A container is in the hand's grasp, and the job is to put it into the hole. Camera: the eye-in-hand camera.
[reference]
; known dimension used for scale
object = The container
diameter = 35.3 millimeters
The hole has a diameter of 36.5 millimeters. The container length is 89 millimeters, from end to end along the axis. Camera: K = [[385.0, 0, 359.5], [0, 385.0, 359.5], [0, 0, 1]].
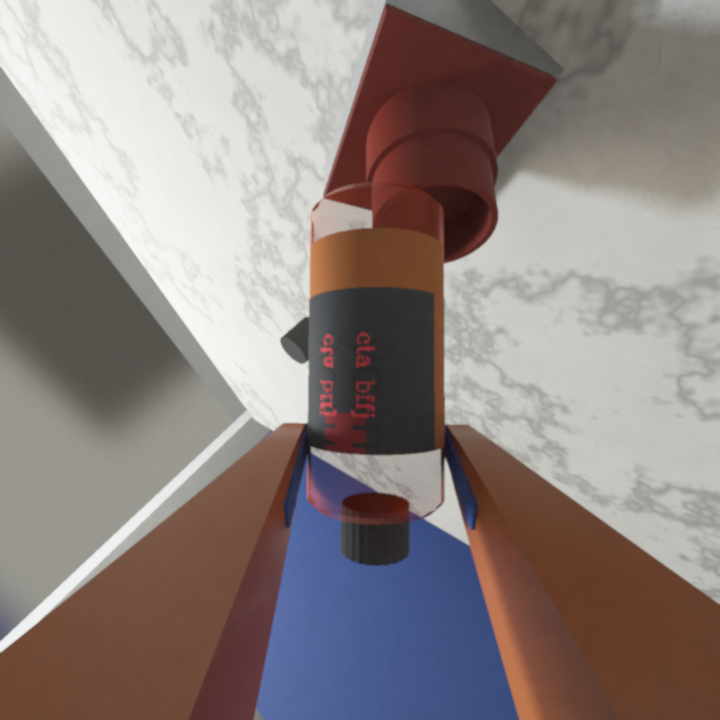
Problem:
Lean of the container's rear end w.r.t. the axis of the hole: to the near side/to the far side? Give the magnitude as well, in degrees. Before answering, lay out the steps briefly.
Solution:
If it were straight, the container would be seen about 47° from end-on
It's seen about 66° from end-on
Its rear end leans 66 - 47 = 19° to the far side, so its leading end points to the near side
Answer: Far side, 19°
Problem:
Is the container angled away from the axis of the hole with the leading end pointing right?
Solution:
Yes
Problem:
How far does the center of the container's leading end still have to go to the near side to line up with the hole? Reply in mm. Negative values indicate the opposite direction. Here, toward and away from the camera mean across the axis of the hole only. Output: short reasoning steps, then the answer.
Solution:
Leading end at [376, 211], hole at [433, 228]
Gap along the axis ≈ 12.4 mm
Pushed straight in, it lands at [376, 176]
Its miss has a component of 57.3 px to the near side
Scale that way ≈ 2.41 px/mm
Offset = 57.3 / 2.41 = 23.8 mm
Answer: -23.8
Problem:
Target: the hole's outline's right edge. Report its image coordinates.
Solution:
[490, 223]
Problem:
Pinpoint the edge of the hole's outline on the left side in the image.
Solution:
[379, 234]
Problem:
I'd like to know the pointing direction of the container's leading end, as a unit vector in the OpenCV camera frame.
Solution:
[0.01, -1.00, 0.05]
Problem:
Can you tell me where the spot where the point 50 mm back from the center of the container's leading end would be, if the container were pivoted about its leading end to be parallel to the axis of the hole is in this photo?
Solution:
[378, 388]
